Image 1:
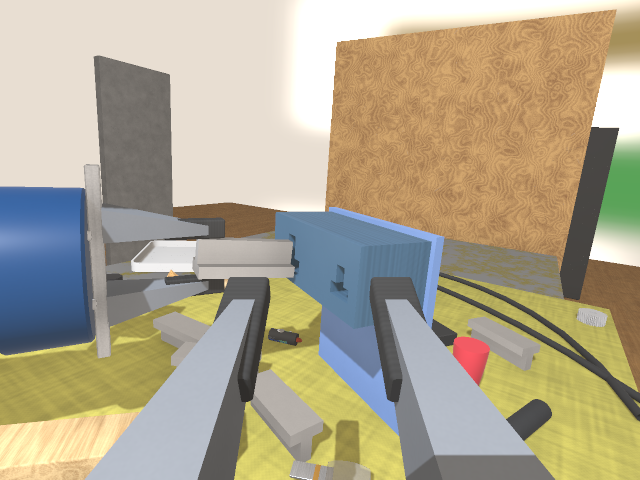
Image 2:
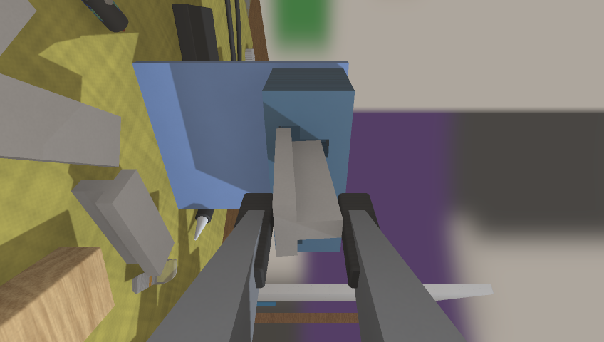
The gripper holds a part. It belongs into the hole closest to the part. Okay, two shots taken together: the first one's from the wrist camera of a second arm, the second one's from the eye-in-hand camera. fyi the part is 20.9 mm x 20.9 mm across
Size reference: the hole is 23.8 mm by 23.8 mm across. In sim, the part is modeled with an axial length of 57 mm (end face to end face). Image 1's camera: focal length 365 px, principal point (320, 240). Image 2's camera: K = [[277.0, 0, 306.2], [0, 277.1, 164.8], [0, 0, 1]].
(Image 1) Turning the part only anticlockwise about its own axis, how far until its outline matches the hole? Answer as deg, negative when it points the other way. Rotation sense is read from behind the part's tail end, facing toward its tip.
0
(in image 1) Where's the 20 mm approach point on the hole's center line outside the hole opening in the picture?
(261, 255)
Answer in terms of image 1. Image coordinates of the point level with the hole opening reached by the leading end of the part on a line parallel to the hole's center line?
(290, 256)
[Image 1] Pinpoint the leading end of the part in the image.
(289, 256)
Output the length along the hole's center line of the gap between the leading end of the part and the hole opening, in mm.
1.0 mm
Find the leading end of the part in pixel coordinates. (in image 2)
(298, 147)
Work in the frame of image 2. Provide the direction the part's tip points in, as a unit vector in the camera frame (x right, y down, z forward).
[-0.08, -0.50, 0.86]
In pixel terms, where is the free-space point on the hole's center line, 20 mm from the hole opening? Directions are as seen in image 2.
(304, 170)
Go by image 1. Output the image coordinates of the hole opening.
(291, 253)
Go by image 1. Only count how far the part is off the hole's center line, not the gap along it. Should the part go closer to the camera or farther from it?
Closer
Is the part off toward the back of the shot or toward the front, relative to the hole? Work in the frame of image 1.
Toward the back
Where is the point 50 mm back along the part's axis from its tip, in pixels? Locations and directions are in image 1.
(208, 255)
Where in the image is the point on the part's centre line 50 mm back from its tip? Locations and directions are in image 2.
(307, 216)
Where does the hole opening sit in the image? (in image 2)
(304, 148)
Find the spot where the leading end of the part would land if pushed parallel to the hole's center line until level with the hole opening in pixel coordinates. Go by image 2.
(298, 146)
